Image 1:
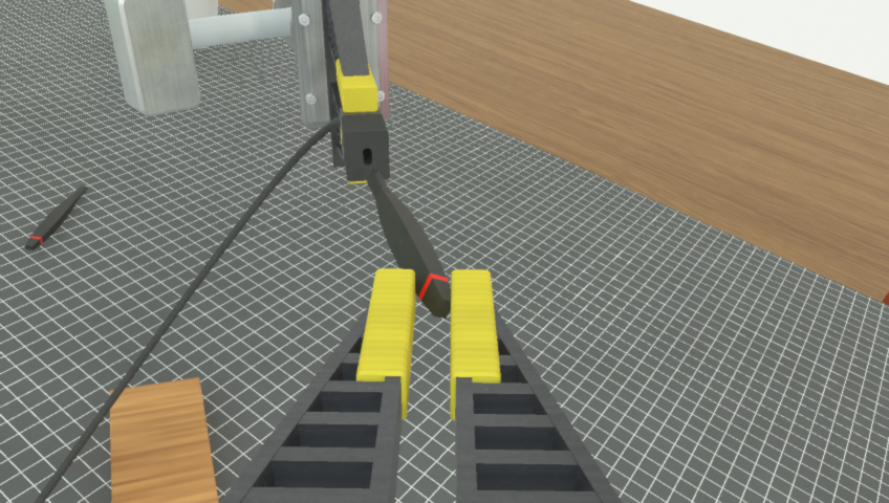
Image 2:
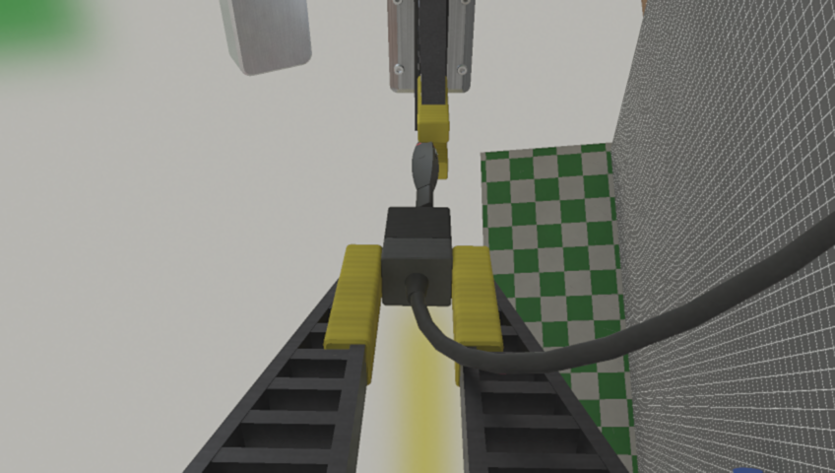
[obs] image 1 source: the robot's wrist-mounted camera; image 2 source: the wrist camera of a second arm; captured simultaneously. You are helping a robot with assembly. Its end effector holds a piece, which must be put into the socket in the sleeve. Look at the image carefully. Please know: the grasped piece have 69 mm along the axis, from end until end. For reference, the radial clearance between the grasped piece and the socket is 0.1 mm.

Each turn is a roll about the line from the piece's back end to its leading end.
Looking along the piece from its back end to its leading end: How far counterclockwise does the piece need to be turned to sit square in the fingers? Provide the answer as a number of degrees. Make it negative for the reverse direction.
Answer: 25
